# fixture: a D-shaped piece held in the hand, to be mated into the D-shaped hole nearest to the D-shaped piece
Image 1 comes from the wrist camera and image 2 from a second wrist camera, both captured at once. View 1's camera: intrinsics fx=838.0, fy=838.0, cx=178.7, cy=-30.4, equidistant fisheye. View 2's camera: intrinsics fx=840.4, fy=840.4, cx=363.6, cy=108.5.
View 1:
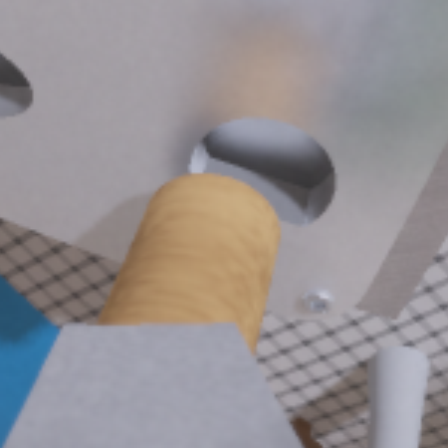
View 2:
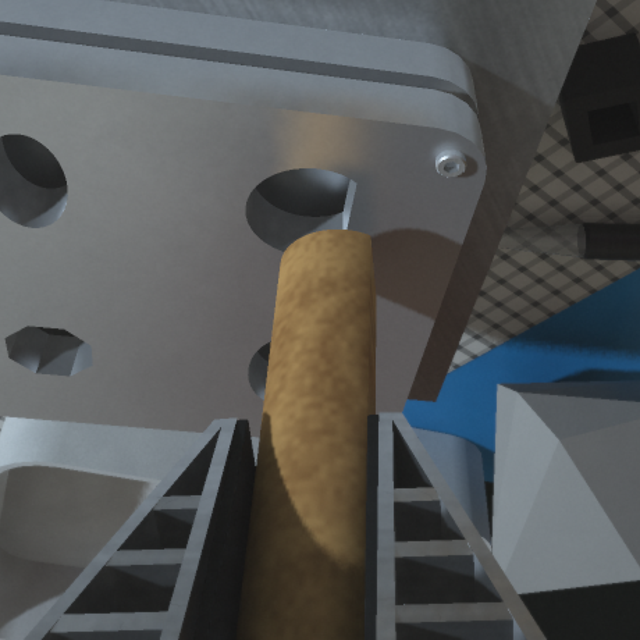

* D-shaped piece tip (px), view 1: [212, 227]
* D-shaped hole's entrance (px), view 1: [262, 178]
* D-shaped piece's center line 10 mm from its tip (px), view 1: [194, 283]
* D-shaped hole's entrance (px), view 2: [310, 214]
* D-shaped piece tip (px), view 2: [339, 269]
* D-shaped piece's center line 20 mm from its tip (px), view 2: [333, 399]
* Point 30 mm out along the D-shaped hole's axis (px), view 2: [296, 409]
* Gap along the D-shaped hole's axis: 6 mm
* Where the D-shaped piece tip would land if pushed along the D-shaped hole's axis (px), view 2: [340, 236]
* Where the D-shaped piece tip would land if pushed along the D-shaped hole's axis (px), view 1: [222, 197]

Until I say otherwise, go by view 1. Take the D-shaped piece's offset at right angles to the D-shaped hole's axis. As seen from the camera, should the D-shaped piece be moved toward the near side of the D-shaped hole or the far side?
near

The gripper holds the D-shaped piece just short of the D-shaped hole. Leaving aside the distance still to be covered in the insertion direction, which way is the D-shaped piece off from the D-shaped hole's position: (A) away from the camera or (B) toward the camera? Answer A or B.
A

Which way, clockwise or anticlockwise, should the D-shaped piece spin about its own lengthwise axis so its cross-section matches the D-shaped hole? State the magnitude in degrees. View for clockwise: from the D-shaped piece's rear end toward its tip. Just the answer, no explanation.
Clockwise, 13°

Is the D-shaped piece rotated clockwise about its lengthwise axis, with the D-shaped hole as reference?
No

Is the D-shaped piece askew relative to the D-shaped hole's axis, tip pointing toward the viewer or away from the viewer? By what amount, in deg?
Away, 1°
